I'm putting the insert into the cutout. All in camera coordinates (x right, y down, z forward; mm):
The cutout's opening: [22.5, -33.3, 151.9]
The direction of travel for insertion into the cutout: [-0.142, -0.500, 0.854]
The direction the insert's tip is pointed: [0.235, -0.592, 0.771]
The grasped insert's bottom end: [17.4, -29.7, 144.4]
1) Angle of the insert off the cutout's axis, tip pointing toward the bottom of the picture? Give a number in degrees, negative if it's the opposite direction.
-7
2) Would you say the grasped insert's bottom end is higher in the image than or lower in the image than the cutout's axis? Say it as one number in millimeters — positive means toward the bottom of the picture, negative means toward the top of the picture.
-1
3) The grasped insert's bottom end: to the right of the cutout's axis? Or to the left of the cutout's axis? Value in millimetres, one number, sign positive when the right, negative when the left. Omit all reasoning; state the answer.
-6
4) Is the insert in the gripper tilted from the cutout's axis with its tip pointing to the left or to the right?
Right
